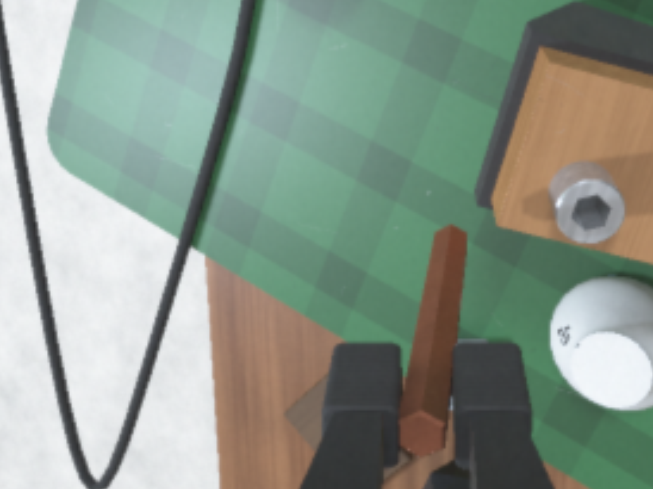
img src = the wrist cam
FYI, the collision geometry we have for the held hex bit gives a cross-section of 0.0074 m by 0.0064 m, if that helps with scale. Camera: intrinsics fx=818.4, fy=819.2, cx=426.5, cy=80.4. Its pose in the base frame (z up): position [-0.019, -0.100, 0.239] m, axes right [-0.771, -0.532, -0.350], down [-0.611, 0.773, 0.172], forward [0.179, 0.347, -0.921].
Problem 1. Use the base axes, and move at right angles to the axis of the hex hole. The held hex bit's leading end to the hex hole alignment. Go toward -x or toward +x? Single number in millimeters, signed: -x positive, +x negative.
18
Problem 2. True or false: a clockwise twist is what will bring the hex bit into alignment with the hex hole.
True
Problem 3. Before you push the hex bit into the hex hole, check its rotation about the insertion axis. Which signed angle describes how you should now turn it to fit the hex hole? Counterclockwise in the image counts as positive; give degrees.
-15°
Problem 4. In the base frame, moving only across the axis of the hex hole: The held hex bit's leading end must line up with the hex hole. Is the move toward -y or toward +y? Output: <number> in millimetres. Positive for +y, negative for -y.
-19
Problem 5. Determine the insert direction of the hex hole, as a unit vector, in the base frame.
[0.35, 0.12, -0.93]
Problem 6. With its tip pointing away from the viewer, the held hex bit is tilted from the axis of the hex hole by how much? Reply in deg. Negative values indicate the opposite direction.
3
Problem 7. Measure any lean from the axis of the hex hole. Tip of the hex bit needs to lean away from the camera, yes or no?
No
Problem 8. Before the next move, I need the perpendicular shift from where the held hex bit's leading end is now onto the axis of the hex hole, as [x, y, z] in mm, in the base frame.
[-18.3, -19.3, -9.4]
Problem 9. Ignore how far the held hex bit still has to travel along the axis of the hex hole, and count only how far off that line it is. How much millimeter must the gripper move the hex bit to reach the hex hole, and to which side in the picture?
28 mm to the right
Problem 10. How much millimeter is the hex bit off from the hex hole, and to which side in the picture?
28 mm to the left
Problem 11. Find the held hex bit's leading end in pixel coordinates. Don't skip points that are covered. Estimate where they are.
(451, 239)
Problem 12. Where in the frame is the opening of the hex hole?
(591, 212)
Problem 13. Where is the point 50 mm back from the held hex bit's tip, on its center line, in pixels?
(426, 400)
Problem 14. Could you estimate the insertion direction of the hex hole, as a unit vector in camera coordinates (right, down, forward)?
[-0.01, -0.29, 0.96]
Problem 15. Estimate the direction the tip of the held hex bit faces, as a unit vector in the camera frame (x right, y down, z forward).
[0.10, -0.26, 0.96]
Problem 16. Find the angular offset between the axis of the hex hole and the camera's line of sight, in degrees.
28°
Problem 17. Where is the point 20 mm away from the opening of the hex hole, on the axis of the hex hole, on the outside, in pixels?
(614, 263)
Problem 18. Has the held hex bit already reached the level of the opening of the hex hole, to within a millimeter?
yes
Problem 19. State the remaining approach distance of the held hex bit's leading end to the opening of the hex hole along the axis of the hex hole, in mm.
0 mm
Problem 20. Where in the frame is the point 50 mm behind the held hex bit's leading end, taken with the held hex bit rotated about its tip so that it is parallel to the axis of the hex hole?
(465, 407)
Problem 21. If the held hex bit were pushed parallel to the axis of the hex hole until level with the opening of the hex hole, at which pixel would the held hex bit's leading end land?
(451, 238)
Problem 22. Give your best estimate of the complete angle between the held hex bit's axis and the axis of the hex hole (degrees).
6°
